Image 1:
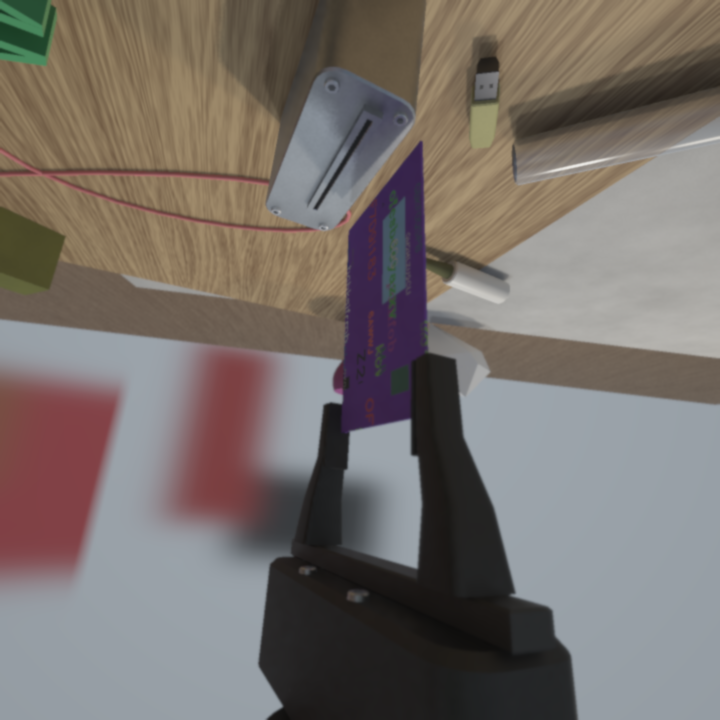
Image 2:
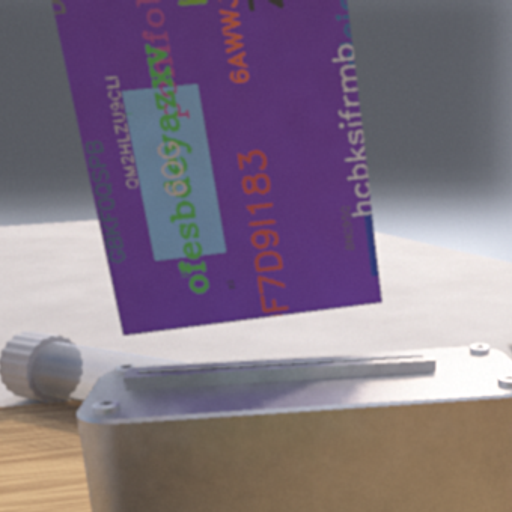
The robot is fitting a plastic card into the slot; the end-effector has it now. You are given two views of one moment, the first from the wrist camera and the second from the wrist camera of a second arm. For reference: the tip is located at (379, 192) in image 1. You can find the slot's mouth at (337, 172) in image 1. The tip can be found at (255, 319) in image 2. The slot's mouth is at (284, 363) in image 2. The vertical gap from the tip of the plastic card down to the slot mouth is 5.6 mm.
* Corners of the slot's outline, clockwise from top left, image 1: (366, 120), (371, 123), (317, 209), (313, 208)
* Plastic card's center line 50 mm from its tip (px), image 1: (378, 318)
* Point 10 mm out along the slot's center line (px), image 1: (334, 196)
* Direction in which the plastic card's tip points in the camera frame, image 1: [0.02, -0.96, 0.28]
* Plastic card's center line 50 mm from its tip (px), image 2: (213, 63)
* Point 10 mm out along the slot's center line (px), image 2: (280, 313)
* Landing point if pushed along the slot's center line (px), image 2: (257, 345)
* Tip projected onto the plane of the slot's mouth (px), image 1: (381, 179)

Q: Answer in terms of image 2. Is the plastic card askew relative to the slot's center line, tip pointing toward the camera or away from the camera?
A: Toward

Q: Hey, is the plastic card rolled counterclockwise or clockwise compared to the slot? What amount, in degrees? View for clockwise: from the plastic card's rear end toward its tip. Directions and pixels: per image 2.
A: Clockwise, 1°

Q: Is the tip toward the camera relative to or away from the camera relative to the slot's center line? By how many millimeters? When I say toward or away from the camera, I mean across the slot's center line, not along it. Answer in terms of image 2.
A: Away, 15.5 mm

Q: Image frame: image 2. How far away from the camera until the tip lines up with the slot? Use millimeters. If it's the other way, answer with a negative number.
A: -15.5

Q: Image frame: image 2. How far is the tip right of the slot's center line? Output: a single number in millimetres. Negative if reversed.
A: -5.1

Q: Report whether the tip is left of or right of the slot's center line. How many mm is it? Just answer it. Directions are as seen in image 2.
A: Left, 5.1 mm

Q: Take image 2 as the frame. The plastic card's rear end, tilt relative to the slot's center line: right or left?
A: Left

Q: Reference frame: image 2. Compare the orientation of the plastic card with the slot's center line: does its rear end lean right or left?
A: Left
